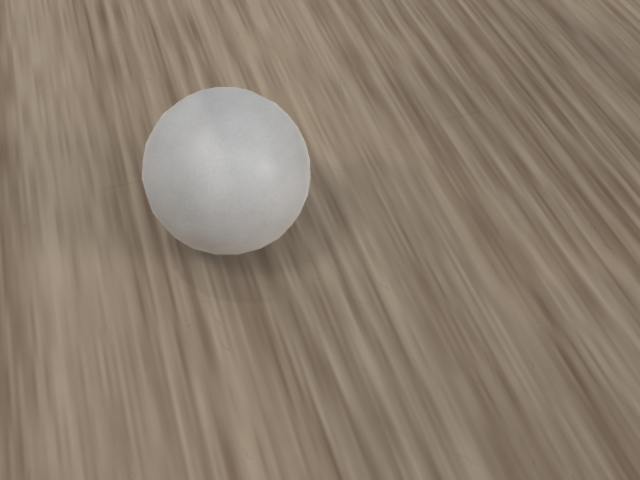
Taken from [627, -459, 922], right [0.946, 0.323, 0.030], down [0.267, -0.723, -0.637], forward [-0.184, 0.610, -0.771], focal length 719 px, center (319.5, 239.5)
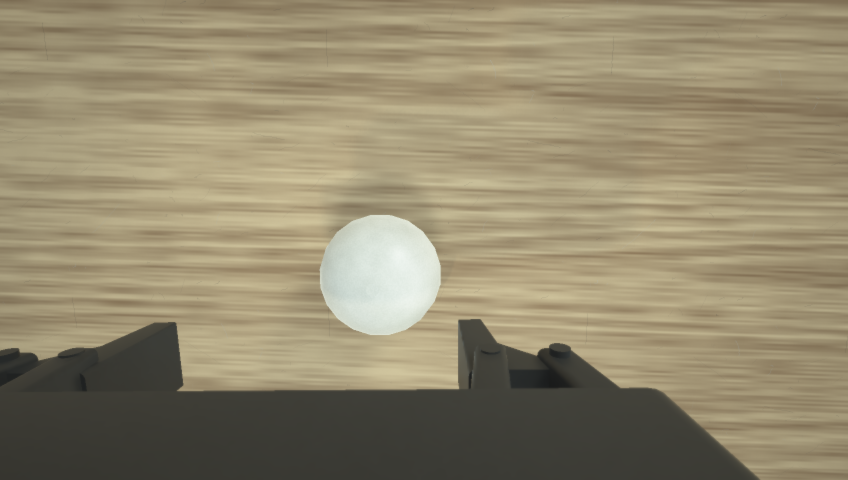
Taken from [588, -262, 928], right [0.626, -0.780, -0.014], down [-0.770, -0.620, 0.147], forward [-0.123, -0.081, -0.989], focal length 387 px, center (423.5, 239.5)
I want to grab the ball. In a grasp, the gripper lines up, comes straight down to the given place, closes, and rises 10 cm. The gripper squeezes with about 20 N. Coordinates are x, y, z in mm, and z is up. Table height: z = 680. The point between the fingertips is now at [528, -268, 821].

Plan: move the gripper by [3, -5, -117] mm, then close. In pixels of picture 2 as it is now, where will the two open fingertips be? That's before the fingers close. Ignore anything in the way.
[314, 268] and [453, 267]

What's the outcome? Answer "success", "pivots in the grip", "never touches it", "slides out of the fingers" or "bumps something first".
success
